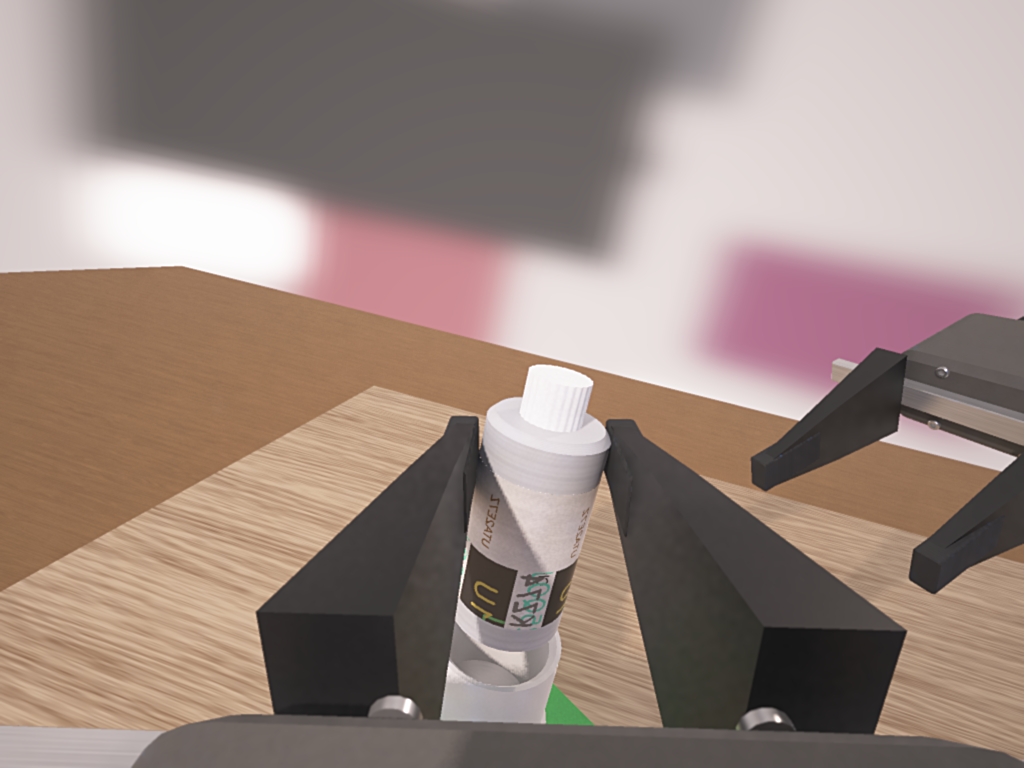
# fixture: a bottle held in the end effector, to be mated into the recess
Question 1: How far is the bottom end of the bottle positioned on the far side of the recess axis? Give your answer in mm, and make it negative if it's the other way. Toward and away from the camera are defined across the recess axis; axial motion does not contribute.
-4.2
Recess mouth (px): (497,632)
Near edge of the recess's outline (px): (486,677)
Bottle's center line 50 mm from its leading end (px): (539,464)
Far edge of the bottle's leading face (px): (511,579)
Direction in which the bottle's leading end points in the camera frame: [-0.20, 0.93, 0.30]
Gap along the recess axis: 12.5 mm
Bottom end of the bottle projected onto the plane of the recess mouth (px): (496,643)
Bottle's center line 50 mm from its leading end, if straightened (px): (539,464)
